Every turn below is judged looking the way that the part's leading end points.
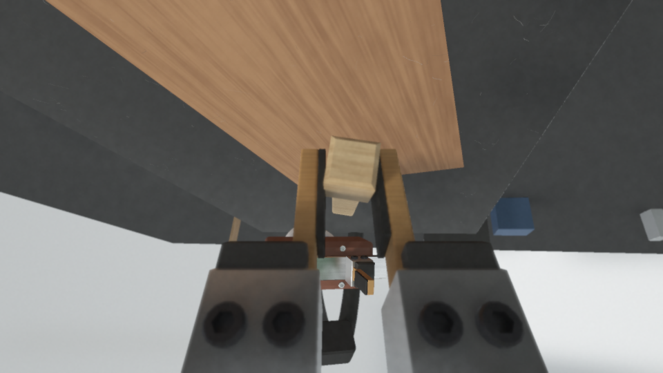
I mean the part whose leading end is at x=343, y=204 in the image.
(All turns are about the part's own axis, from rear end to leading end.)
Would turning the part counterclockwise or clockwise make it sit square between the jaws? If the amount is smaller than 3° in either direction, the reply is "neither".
Counterclockwise
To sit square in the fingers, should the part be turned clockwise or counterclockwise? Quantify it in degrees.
9° counterclockwise
